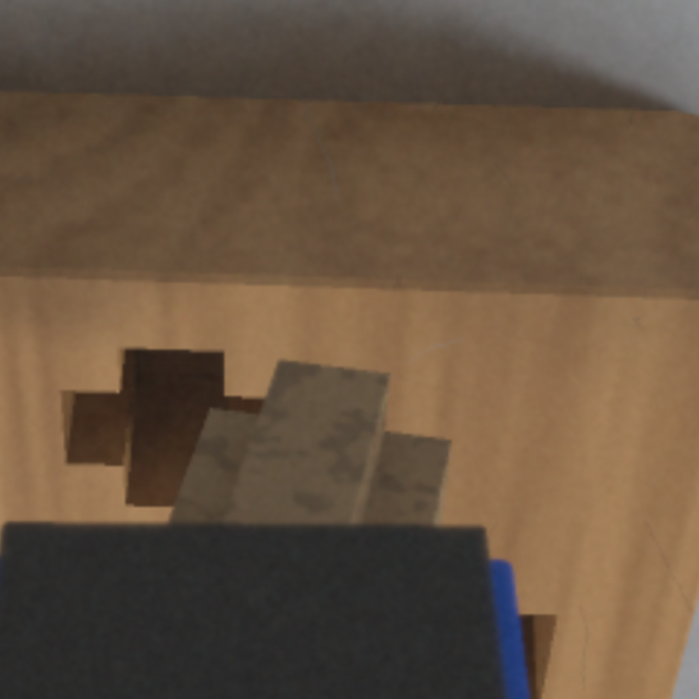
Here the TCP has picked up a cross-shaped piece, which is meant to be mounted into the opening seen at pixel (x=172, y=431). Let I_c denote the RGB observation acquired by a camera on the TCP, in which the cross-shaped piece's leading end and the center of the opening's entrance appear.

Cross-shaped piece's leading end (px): [329, 462]
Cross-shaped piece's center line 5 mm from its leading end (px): [316, 506]
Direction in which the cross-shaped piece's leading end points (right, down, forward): [0.20, -0.64, 0.74]
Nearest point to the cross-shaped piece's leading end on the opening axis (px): [162, 552]
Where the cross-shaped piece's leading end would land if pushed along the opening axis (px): [332, 339]
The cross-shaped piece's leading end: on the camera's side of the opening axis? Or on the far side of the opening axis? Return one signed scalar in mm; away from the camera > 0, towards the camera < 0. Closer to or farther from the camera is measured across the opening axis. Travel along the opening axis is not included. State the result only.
-9.6
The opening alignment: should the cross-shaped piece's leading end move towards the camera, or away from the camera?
Away
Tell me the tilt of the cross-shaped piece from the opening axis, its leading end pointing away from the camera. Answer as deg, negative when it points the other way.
11
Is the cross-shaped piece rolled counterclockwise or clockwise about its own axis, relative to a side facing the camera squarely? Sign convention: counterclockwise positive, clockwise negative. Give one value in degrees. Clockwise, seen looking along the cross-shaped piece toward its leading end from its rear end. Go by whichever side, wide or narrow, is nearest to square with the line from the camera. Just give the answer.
10
